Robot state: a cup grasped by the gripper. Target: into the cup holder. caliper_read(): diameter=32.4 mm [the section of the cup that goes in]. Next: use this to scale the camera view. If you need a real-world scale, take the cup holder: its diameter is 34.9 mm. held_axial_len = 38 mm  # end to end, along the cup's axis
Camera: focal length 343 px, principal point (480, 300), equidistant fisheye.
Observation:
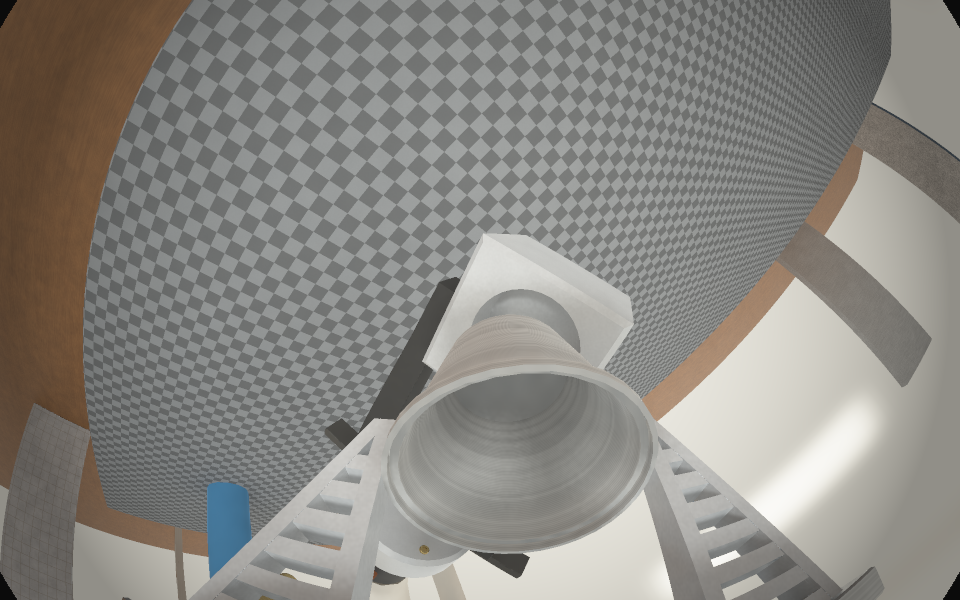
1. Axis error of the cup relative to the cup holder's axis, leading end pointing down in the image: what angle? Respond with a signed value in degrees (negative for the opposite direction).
-8
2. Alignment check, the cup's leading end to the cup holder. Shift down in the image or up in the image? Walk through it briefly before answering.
Leading end at (508, 373), cup holder at (522, 346)
Gap along the axis ≈ 16.4 mm
Pushed straight in, it lands at (526, 353)
Its miss has a component of 6.4 px down in the image
Scale that way ≈ 3.15 px/mm
Offset = 6.4 / 3.15 = 2.0 mm
Answer: up
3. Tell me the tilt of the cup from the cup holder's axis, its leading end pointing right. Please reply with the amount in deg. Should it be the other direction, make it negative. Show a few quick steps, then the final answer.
Leading end at (508, 373)
30 mm back along its center line: (519, 454)
If it were straight, that would be at (455, 430)
The difference has a component of 60.6 px right
At about 5.21 px/mm, that's 60.6 / 5.21 = 11.6 mm
Its tail end leans asin(11.6 / 30) = 23° that way, so its leading end points left
Answer: -23
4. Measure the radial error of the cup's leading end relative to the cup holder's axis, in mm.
2.4
